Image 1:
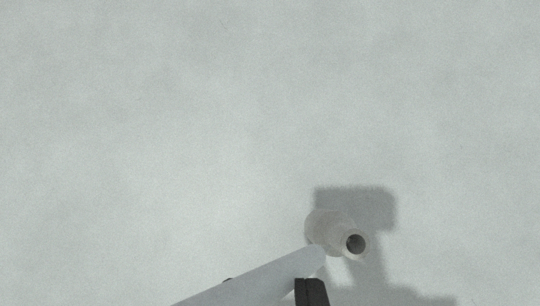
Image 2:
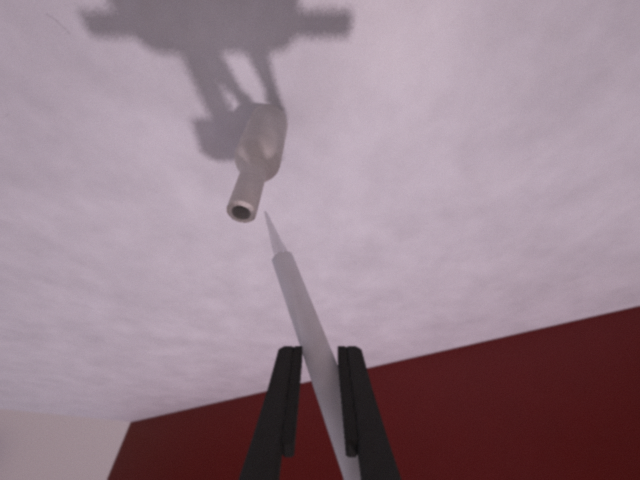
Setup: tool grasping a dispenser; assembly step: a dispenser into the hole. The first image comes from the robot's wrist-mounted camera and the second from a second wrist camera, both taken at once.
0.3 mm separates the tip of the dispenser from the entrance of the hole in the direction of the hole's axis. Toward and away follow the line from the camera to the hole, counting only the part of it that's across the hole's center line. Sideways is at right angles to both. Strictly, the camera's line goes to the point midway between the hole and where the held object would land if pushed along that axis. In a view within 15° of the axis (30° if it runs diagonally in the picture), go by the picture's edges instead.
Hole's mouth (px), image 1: (355, 244)
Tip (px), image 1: (330, 246)
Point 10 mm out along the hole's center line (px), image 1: (362, 247)
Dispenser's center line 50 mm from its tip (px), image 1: (292, 269)
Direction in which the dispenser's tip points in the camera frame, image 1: [0.37, 0.17, 0.91]
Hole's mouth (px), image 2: (241, 212)
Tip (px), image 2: (265, 211)
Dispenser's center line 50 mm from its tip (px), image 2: (303, 314)
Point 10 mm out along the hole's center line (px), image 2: (236, 229)
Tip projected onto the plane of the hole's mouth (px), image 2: (265, 211)
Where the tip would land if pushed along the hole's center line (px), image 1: (330, 246)
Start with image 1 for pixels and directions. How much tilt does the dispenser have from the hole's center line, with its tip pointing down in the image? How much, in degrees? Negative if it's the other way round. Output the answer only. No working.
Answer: 1
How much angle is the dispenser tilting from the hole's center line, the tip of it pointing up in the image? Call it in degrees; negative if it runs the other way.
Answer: -1
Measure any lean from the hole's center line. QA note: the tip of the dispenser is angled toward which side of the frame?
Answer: Right
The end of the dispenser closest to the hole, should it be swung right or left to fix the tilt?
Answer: It should be swung left.
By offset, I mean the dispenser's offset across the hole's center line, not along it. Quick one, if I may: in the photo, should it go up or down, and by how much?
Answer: Up, 0.8 mm
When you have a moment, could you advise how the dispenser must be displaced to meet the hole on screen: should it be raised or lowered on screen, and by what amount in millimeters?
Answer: Raised, 0.8 mm
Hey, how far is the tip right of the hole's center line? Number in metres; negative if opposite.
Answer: -0.0106
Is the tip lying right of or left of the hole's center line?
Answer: Left
